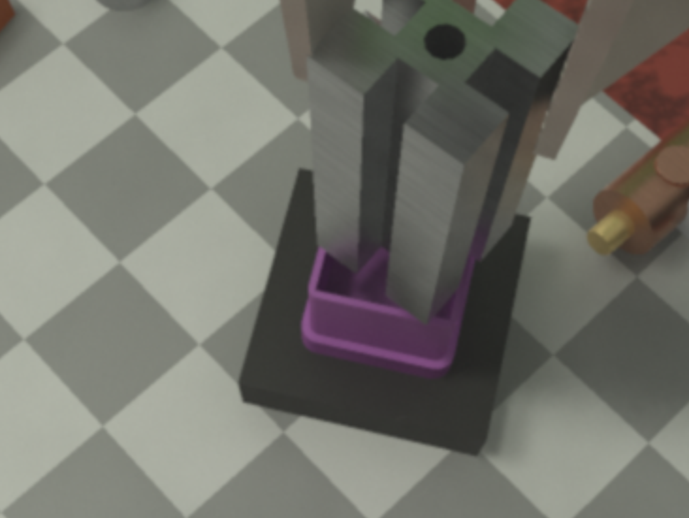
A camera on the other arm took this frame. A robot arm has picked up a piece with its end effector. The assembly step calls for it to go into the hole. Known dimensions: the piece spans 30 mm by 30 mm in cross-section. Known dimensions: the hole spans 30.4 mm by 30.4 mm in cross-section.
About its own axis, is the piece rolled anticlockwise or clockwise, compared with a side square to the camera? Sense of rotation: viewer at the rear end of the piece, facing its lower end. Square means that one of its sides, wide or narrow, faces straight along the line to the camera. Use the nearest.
Clockwise

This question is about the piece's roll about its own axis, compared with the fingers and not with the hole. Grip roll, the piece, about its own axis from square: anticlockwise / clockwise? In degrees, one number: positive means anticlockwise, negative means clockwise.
-18.9

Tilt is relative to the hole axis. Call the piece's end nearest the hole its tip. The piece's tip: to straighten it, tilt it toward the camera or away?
Toward, by 1.6°.

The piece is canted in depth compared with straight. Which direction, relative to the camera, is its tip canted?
Away from the camera

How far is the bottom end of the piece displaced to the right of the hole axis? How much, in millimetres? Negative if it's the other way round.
3.4

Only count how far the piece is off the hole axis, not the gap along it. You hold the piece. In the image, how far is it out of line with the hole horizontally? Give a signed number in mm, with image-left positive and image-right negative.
-3.4 mm

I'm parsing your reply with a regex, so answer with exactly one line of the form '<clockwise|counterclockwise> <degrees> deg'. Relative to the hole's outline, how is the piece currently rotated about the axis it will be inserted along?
clockwise 25.8 deg

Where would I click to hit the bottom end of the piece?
(414, 235)

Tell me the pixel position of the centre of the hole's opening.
(396, 244)

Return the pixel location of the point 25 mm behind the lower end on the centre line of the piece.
(423, 174)

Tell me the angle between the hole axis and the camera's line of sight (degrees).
28.4

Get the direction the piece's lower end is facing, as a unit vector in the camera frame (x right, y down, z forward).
[0.03, 0.26, 0.97]

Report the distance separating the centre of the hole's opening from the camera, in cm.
21.3 cm

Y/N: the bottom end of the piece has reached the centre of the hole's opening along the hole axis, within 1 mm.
No

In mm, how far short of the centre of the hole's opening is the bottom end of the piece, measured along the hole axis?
5.6 mm

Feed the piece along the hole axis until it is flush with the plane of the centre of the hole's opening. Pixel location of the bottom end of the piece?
(411, 247)

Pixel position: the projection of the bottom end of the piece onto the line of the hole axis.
(398, 232)
